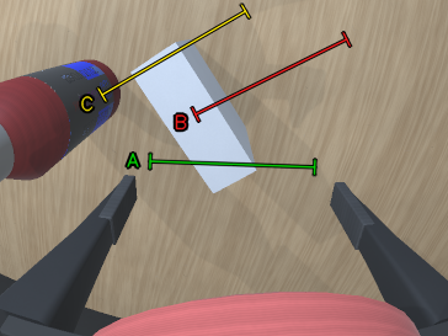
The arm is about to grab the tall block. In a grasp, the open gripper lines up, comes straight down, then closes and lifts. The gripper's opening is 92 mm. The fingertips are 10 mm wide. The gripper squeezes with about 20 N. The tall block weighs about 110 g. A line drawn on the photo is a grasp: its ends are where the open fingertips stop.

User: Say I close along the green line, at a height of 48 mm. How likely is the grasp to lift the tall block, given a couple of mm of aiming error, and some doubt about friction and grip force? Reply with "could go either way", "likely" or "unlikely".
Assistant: unlikely
